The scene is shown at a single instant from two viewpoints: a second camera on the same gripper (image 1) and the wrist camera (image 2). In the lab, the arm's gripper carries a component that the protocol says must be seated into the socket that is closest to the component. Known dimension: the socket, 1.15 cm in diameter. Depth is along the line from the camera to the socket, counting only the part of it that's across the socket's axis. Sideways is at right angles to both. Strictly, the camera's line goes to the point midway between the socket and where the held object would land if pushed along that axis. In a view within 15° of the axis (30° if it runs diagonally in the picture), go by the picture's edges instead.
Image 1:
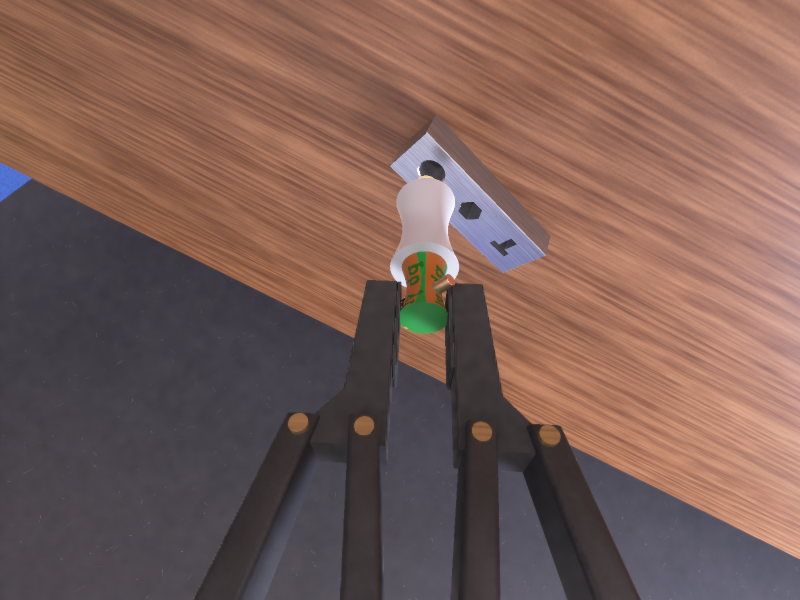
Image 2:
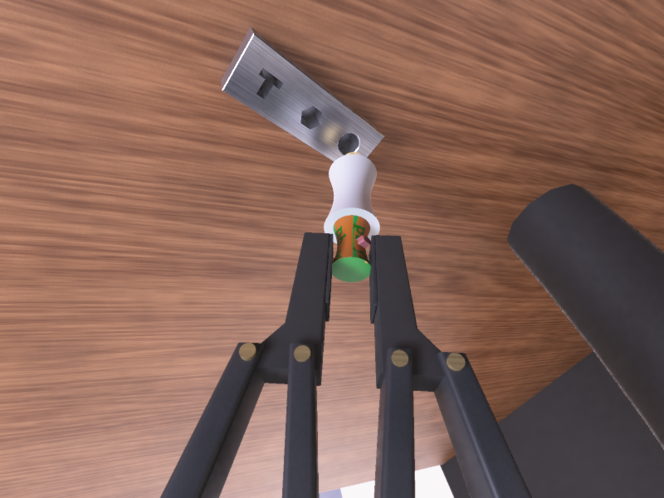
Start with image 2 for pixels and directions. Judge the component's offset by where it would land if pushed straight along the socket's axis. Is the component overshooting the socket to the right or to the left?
left

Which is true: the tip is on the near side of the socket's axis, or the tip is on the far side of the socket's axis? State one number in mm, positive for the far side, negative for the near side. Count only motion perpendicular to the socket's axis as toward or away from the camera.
+2

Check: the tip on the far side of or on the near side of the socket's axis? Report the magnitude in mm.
far side, 2 mm

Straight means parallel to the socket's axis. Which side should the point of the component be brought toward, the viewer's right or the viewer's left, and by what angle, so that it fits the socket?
The viewer's left, 18°
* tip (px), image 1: [425, 185]
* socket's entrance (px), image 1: [431, 172]
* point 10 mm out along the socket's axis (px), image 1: [423, 187]
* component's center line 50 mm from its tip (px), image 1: [424, 273]
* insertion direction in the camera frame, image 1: [0.35, -0.77, 0.53]
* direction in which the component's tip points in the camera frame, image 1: [0.05, -0.76, 0.65]
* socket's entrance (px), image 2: [348, 144]
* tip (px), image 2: [352, 160]
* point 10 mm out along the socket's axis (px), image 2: [354, 153]
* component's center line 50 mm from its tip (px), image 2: [351, 232]
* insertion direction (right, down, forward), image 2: [-0.26, -0.66, 0.71]
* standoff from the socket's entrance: 12 mm
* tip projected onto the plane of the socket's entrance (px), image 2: [346, 149]
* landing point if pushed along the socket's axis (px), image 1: [434, 168]

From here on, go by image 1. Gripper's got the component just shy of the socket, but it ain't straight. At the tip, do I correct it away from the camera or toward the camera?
Toward

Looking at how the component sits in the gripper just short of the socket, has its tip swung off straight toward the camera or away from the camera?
Its tip has swung 12° away from the camera.
